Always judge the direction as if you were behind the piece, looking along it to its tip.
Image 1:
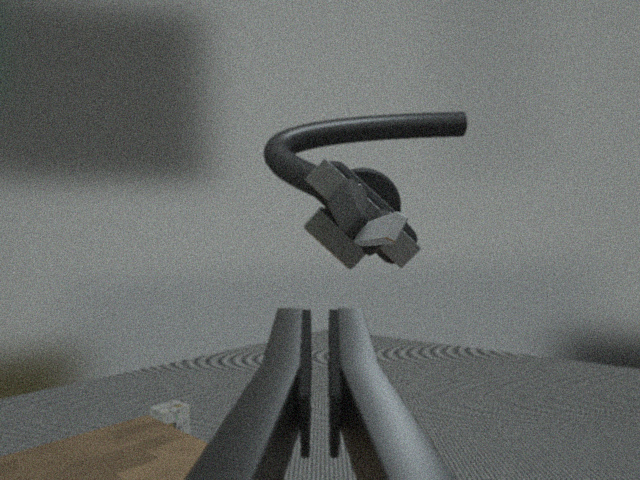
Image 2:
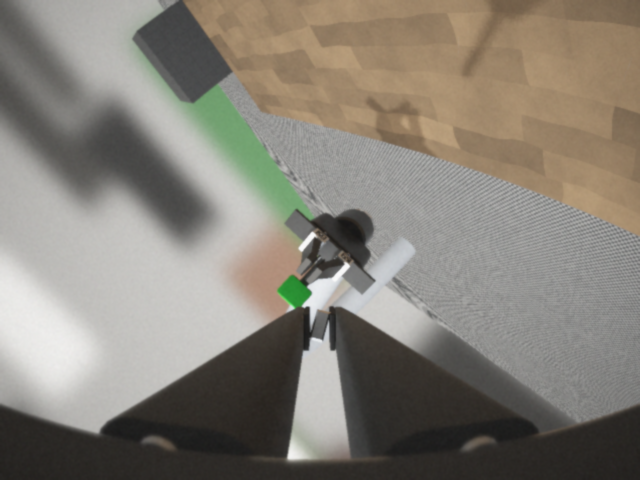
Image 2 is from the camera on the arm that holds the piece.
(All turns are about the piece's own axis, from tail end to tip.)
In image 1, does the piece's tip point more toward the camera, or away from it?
Toward
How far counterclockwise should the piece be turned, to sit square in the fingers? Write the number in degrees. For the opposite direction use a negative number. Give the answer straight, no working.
14.8
